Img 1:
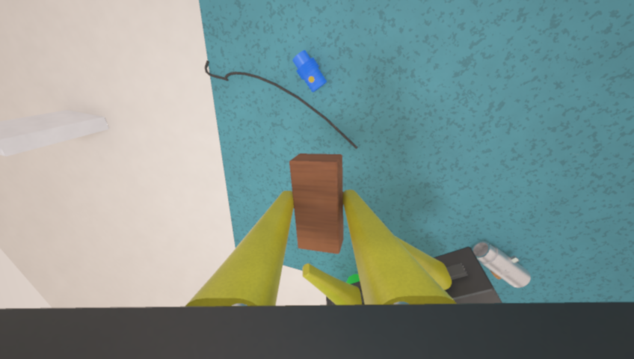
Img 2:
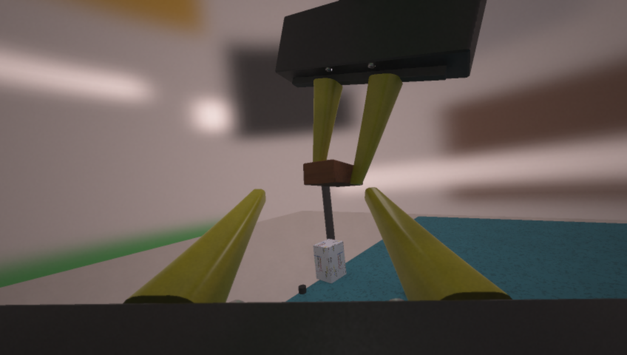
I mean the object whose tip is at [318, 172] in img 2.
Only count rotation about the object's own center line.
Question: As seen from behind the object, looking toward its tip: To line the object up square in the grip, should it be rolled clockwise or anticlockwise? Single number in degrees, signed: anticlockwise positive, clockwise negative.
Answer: 16
